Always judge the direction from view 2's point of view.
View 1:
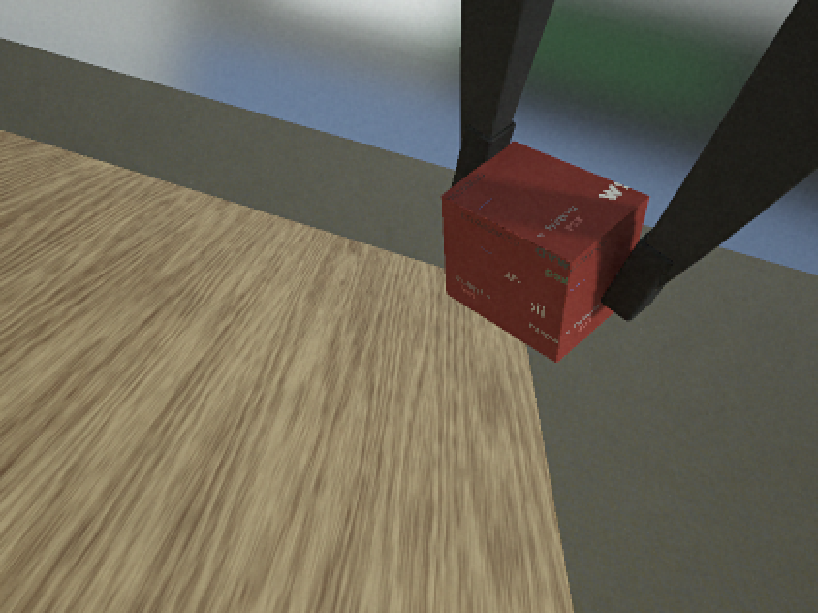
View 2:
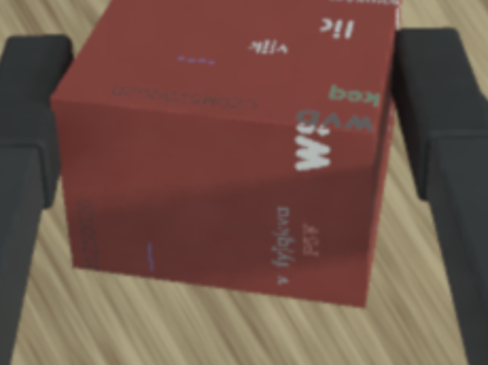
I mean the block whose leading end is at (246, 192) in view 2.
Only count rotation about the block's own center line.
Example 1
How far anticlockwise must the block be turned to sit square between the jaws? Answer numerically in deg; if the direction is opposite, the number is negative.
13
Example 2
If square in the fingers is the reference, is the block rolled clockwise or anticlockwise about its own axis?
clockwise
